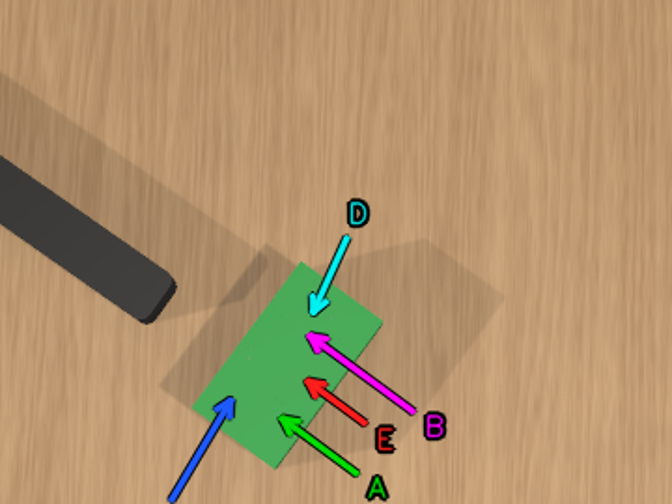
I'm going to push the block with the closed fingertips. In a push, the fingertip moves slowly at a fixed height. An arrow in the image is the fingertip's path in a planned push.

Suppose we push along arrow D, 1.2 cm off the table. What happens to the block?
It slides along with almost no turn.

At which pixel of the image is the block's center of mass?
[288, 366]

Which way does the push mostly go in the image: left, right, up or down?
down
